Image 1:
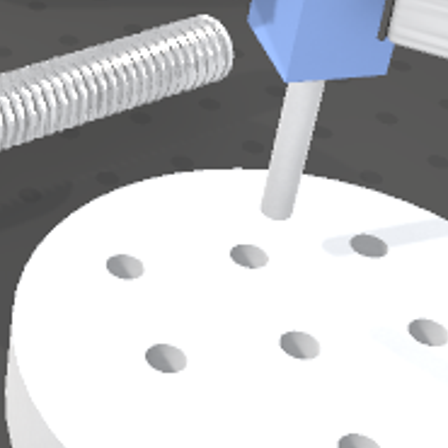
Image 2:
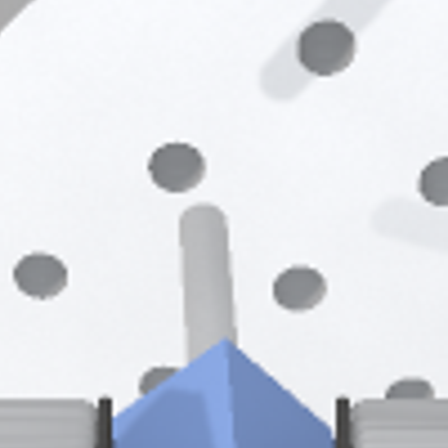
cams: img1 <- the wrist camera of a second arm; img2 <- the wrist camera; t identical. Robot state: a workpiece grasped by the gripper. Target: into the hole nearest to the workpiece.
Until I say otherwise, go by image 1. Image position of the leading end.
(276, 209)

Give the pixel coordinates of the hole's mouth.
(249, 256)

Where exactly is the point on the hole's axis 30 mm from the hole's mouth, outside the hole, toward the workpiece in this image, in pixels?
(277, 118)

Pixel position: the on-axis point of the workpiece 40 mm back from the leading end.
(320, 23)

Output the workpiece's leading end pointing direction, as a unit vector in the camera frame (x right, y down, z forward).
[-0.04, 0.81, 0.59]

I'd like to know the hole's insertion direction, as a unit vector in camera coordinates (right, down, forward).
[-0.05, 0.86, 0.51]

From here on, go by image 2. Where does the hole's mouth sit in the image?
(177, 167)

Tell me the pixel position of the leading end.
(203, 223)

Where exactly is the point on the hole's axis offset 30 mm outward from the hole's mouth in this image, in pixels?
(174, 305)

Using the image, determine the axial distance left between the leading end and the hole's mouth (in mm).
12.2 mm

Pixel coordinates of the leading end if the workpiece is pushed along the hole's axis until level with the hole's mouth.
(202, 171)

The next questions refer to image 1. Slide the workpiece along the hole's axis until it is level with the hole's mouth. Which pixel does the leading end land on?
(264, 263)

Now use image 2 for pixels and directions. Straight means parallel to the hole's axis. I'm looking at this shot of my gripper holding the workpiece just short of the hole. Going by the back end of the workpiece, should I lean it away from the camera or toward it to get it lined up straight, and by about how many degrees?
Toward the camera, 5°

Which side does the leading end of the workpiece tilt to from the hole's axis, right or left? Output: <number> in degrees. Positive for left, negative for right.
2

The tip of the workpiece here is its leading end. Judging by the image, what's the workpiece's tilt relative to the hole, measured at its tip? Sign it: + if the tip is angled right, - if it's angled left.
-2°

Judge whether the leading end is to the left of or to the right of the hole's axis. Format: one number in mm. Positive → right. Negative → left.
3.1

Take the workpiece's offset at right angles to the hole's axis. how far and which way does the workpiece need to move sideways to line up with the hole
3.1 mm left
